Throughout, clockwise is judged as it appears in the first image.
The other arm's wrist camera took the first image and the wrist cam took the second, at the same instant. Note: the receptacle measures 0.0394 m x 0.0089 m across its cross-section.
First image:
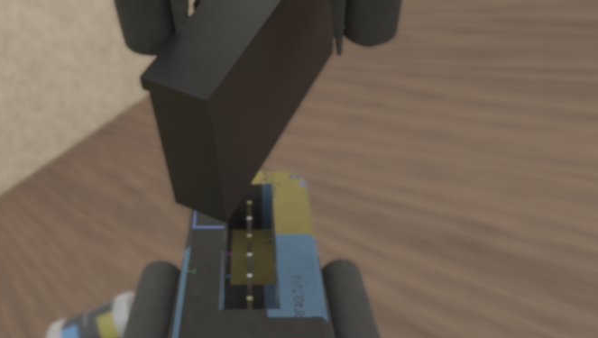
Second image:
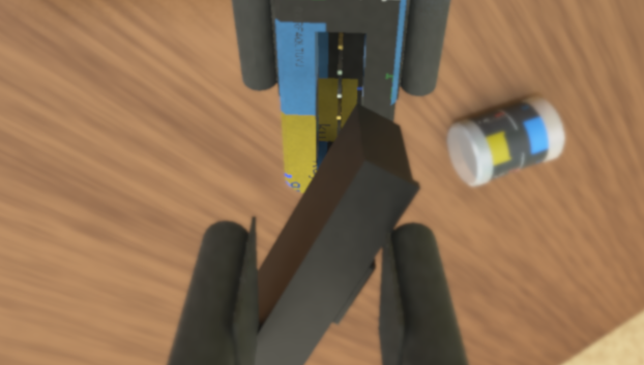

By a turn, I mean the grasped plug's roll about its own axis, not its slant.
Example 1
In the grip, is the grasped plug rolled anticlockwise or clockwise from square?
clockwise
